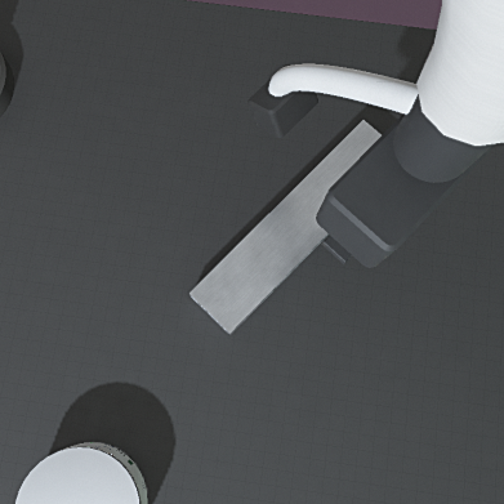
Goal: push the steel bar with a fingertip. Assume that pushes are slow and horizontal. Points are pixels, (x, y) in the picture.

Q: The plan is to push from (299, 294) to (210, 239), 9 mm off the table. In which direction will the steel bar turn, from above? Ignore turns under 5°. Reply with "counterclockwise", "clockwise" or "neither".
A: clockwise
